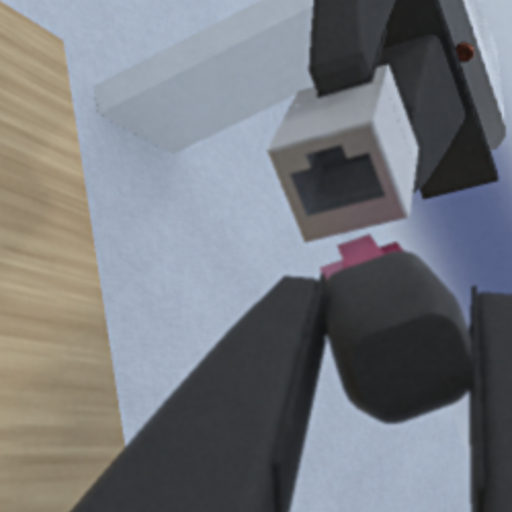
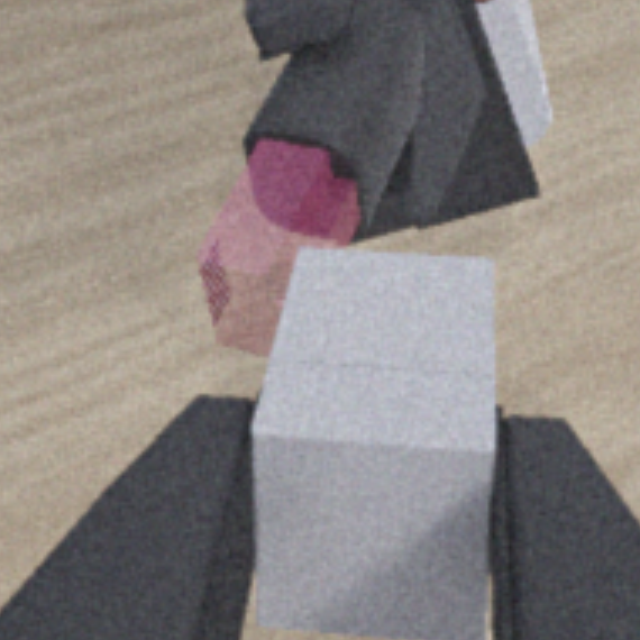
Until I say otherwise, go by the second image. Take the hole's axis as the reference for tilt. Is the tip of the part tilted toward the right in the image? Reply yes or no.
no
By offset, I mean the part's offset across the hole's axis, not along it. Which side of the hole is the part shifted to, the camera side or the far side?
The far side, 2.7 mm.
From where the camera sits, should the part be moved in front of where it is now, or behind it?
in front
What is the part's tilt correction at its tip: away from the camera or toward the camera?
The tip needs 22° toward the camera.
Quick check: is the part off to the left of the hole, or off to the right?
It's off to the left.
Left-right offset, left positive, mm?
13.1 mm
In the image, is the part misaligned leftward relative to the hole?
Yes
